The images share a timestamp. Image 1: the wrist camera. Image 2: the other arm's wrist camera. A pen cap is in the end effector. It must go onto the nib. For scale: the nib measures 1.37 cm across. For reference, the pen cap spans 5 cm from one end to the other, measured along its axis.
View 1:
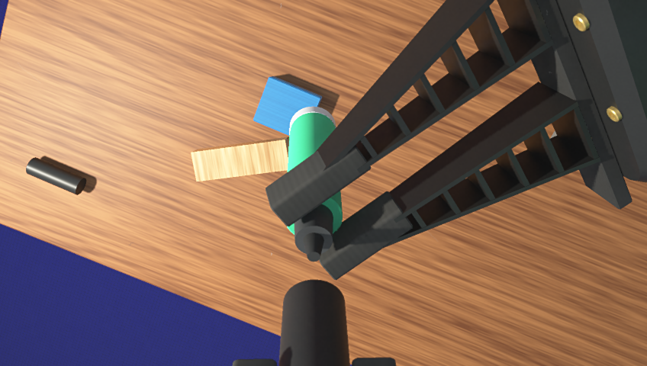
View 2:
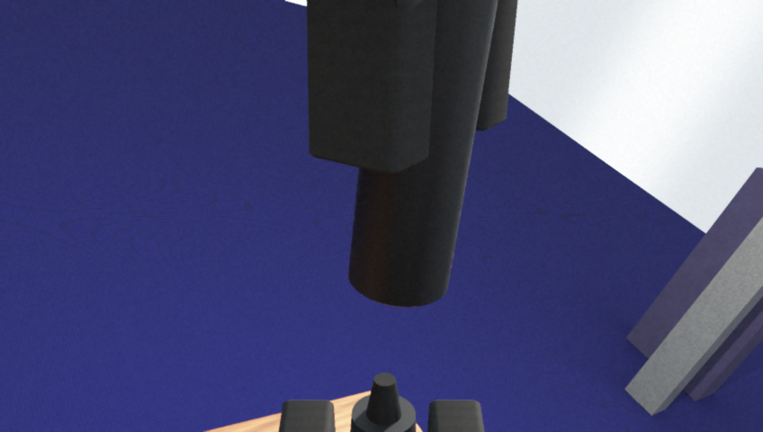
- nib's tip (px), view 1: (313, 256)
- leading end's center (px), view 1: (314, 303)
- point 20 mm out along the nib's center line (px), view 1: (314, 304)
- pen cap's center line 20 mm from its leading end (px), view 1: (314, 357)
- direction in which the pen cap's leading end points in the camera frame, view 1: [-0.02, -0.48, 0.88]
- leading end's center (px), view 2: (398, 280)
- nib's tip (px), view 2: (384, 379)
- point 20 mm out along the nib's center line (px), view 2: (388, 284)
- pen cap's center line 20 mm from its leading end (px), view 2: (412, 172)
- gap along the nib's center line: 21.5 mm
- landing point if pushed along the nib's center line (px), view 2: (393, 383)
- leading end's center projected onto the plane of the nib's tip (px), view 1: (313, 252)
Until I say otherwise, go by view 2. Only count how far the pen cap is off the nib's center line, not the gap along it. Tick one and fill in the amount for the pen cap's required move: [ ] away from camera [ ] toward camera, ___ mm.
Away from camera, 1.0 mm
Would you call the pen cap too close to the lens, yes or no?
Yes
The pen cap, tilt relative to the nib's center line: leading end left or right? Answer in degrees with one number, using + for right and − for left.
-5
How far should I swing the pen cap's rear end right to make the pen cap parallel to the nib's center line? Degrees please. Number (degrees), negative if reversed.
-5
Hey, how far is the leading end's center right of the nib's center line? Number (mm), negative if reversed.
1.7
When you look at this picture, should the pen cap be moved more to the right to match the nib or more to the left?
left
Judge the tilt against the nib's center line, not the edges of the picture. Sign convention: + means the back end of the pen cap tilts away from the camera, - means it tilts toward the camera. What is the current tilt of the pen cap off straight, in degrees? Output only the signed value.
-3
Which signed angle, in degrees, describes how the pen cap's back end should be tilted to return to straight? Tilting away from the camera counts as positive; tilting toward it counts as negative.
+3°
